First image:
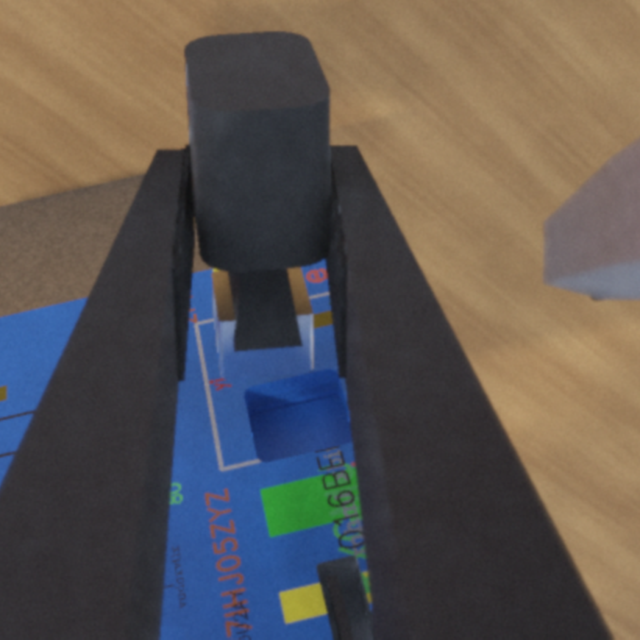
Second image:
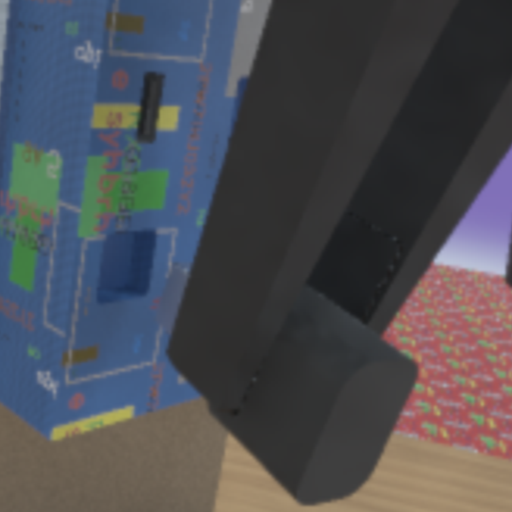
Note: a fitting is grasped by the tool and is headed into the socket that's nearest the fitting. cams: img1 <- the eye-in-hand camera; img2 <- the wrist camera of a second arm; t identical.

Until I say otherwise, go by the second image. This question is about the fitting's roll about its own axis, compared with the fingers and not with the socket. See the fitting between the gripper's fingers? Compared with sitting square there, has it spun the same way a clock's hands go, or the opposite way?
It has spun the opposite way to a clock's hands, by 6°.

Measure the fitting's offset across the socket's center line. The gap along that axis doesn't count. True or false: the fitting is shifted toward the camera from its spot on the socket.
False

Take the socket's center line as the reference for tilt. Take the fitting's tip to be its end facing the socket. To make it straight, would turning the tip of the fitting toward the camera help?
Yes

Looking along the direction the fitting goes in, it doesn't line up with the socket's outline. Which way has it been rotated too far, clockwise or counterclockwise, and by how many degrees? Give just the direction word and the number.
clockwise 2

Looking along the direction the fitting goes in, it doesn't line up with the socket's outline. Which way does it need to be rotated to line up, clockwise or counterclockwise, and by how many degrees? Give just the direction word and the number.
counterclockwise 2

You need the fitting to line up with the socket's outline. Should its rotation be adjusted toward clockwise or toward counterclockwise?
It should be adjusted toward counterclockwise.

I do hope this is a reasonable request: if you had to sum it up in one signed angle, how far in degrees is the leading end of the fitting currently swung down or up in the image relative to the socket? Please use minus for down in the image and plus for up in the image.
+13°

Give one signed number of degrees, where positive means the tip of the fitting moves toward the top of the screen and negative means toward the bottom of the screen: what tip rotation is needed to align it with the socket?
-13

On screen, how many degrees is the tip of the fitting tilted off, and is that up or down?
13°, up
